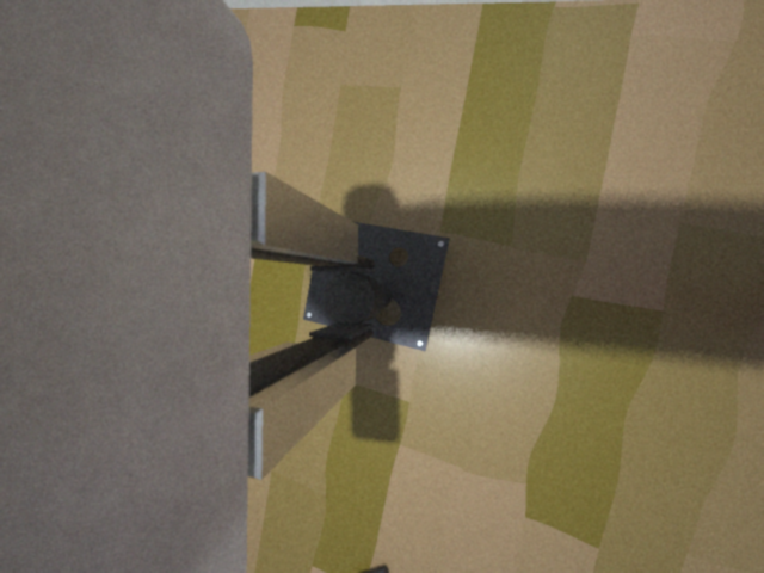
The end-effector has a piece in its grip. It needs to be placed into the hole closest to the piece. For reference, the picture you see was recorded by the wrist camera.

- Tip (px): (380, 296)
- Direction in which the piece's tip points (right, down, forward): [0.25, 0.01, 0.97]
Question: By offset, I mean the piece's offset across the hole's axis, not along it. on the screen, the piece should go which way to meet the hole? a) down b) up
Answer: a
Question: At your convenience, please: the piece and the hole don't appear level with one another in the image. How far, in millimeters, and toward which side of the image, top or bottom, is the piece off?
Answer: Toward the top, 13.1 mm
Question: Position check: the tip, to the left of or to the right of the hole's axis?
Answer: Left
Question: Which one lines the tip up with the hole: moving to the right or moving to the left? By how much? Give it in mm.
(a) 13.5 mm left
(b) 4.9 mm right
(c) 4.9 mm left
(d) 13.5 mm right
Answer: b
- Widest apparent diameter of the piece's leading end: 24 px
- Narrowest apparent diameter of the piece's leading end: 23 px
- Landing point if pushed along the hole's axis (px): (381, 295)
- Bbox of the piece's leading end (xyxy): [368, 283, 392, 308]
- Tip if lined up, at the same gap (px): (386, 312)
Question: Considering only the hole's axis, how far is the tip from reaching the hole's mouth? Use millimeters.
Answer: Can't tell exactly when looking along the axis: probably 0 to 12 mm. A look from the side would help.
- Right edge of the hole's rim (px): (400, 312)
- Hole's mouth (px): (387, 312)
